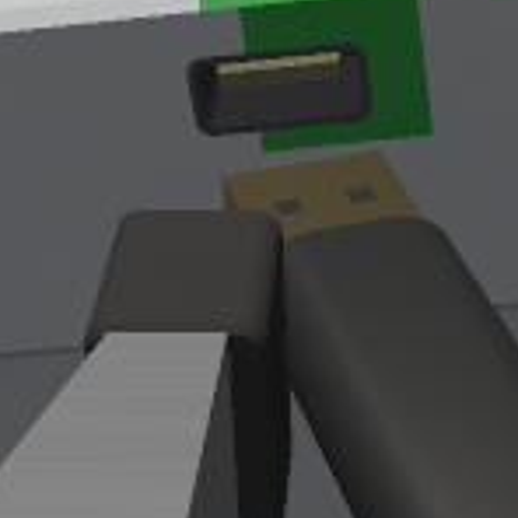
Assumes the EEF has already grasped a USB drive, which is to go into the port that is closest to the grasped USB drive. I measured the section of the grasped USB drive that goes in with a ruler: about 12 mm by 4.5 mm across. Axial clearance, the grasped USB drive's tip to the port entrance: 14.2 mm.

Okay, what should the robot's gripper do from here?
Tilt the USB drive's back end 20° left and 2° towards the camera, pivoting on its tip. Roll it 6° counterclockwise, as seen from its back end. Move the USB drive 3 mm left and 1 mm towards the camera. Then guide it straight in.
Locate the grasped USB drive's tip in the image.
(302, 187)
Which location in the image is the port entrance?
(280, 89)
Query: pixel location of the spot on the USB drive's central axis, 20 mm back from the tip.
(388, 339)
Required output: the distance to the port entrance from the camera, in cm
15.8 cm
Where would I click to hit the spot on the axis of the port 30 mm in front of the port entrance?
(250, 271)
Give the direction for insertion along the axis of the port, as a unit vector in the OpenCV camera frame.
[0.00, -0.53, 0.85]
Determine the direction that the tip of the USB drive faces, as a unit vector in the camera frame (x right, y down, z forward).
[-0.33, -0.58, 0.75]
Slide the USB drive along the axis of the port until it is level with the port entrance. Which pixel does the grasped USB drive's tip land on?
(312, 108)
